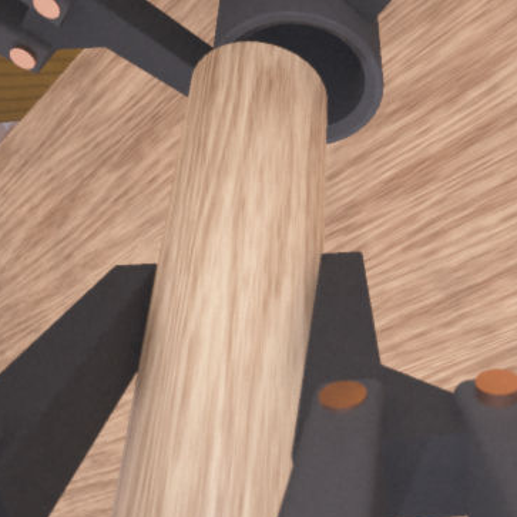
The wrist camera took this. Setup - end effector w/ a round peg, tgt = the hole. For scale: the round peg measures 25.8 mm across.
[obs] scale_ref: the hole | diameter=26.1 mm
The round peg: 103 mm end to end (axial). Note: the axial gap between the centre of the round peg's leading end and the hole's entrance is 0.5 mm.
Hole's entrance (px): (299, 87)
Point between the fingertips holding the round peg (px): (244, 287)

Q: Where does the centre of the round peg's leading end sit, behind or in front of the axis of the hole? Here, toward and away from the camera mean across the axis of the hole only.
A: Behind

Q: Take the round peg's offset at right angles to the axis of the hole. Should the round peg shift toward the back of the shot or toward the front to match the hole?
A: Toward the front

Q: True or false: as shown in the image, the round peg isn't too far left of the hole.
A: False
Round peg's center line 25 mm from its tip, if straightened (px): (254, 194)
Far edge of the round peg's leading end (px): (260, 142)

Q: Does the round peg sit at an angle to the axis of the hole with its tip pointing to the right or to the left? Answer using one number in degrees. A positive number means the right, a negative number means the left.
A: 1.3

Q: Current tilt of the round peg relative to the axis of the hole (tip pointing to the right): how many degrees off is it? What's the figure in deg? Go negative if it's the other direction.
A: 1.3
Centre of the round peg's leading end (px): (260, 96)
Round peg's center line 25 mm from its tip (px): (251, 195)

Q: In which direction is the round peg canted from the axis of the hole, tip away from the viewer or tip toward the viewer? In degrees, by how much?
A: 1.0° toward
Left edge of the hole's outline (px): (230, 79)
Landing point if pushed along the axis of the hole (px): (261, 95)
